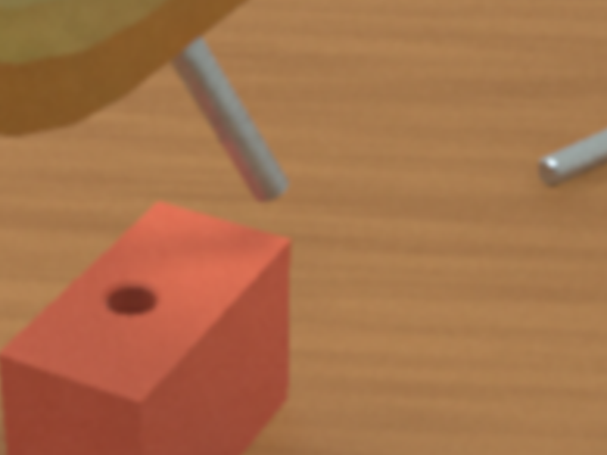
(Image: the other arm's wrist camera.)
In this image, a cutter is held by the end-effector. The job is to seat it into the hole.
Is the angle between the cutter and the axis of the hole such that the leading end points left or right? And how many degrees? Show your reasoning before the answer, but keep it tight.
Leading end at [273, 192]
20 mm back along its center line: [217, 101]
If it were straight, that would be at [274, 88]
The difference has a component of 56.3 px left
At about 6.09 px/mm, that's 56.3 / 6.09 = 9.2 mm
Its back end leans asin(9.2 / 20) = 27° that way, so its leading end points right
Answer: 27 deg right
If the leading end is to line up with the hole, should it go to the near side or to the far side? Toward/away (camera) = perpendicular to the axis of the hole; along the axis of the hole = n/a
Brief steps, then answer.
Leading end at [273, 192], hole at [131, 297]
Gap along the axis ≈ 9.4 mm
Pushed straight in, it lands at [273, 238]
Its miss has a component of 56.6 px to the far side
Scale that way ≈ 3.34 px/mm
Offset = 56.6 / 3.34 = 16.9 mm
Answer: near side
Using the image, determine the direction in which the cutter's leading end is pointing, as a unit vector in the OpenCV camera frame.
[0.48, 0.74, 0.47]
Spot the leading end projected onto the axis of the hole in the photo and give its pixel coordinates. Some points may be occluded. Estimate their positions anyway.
[129, 250]
